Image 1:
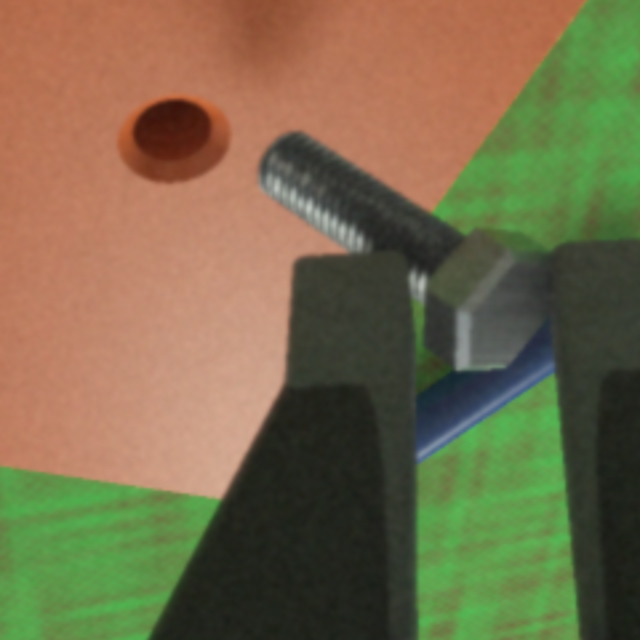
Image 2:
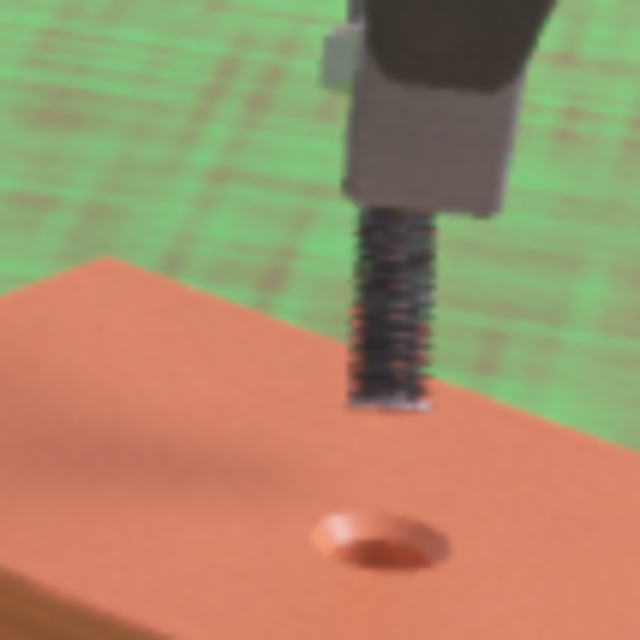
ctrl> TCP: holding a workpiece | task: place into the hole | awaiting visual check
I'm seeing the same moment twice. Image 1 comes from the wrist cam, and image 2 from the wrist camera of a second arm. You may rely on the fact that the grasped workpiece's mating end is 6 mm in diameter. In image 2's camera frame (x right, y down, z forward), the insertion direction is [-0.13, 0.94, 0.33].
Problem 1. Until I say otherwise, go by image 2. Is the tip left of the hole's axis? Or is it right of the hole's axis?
left

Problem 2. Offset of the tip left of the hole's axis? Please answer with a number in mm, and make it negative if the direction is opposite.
0.7

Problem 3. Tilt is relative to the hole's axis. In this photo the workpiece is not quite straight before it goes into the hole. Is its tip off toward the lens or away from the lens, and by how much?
Toward the lens, 27°

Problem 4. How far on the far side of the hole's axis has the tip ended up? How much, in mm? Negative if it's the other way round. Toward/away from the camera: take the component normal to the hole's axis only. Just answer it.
7.7

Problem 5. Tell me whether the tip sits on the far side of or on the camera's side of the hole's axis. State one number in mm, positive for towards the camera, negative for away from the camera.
-7.7
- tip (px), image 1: (285, 162)
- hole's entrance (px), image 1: (175, 140)
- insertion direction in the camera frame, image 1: [-0.33, -0.68, 0.66]
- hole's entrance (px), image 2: (382, 541)
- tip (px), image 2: (387, 410)
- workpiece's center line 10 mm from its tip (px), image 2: (395, 257)
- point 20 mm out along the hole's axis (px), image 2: (417, 250)
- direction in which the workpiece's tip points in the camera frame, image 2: [-0.04, 0.99, -0.14]
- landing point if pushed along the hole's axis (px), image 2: (377, 491)
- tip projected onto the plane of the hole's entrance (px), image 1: (270, 118)

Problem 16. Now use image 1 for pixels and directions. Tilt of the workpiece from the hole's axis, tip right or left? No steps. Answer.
left

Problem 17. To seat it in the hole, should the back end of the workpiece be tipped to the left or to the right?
left
